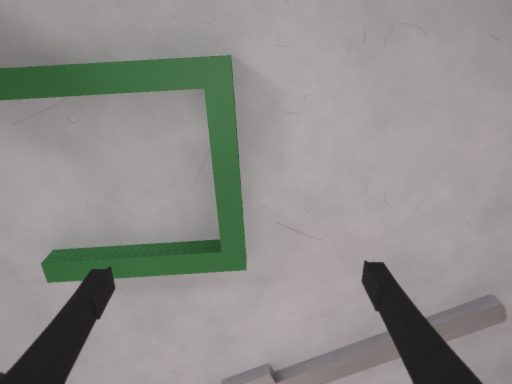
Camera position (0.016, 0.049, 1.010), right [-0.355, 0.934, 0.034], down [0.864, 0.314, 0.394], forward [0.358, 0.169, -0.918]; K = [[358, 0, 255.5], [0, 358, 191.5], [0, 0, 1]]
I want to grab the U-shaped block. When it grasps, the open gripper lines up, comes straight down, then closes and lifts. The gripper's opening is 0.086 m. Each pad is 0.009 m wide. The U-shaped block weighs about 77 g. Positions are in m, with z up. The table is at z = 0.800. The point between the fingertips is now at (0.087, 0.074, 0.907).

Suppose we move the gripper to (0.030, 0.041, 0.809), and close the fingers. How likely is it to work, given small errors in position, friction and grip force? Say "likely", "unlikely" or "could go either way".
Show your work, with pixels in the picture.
Open fingertips: (136, 60) and (299, 58)
Their height above the table: 0.009 m
Way in: a finger hits the U-shaped block at (131, 69).
Answer: unlikely

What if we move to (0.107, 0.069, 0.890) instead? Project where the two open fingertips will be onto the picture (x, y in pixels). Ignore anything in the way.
(107, 286) and (319, 280)
